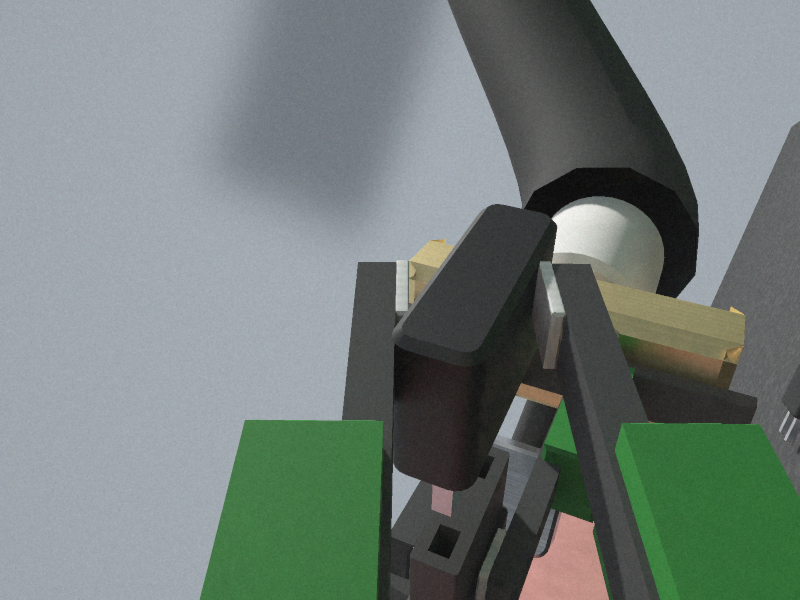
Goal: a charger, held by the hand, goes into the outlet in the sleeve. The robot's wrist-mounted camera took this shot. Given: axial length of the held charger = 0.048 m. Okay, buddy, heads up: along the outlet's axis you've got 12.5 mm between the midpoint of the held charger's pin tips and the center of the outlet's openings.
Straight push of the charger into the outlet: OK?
Yes. It's lined up and straight, so slide it straight in.

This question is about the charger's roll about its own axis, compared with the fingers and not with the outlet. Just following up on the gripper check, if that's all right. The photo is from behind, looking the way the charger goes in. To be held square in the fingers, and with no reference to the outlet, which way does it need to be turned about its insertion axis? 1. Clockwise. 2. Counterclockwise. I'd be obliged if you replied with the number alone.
2

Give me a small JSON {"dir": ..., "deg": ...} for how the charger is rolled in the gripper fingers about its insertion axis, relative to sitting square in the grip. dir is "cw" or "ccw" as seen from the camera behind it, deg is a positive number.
{"dir": "cw", "deg": 24}
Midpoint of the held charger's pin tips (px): (466, 462)
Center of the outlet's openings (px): (463, 500)
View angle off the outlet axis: 38 degrees
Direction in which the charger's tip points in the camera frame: [-0.01, 0.80, 0.59]
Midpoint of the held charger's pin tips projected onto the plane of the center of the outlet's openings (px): (463, 501)
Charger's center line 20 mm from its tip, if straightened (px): (472, 391)
